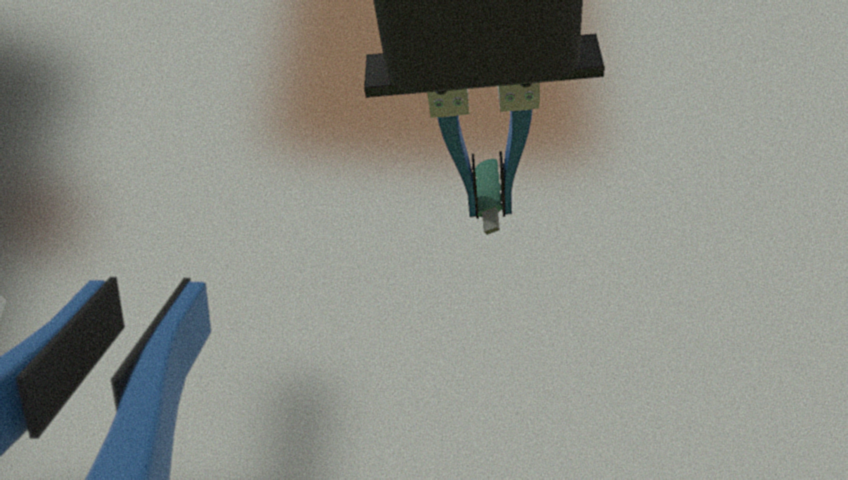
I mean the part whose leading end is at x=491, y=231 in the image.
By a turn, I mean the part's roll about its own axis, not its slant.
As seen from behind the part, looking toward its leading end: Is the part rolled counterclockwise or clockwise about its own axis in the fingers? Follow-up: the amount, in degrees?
clockwise, 25°
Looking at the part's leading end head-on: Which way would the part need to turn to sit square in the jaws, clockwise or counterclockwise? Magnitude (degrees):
clockwise, 25°
